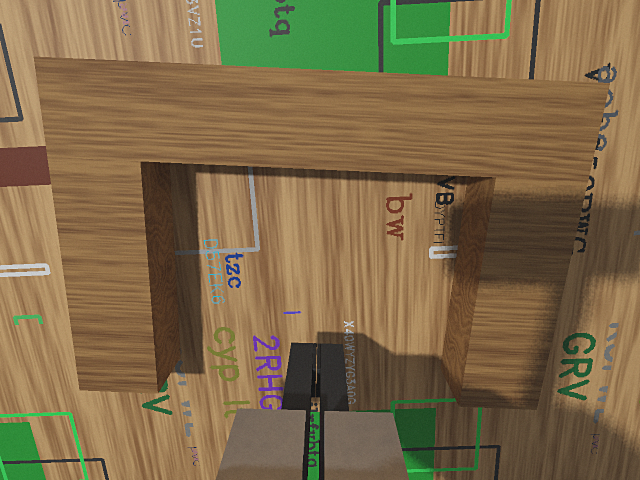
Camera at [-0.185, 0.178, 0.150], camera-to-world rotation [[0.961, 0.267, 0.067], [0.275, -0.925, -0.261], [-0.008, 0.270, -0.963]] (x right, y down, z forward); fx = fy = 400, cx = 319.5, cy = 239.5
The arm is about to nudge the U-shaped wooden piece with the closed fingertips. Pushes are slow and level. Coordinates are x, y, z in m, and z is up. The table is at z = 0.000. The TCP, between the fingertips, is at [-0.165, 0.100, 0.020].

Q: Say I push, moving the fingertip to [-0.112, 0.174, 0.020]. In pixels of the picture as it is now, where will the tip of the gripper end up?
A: [533, 203]

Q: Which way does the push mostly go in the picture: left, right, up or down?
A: right

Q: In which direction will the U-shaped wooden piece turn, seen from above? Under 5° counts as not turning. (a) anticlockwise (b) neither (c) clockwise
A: a
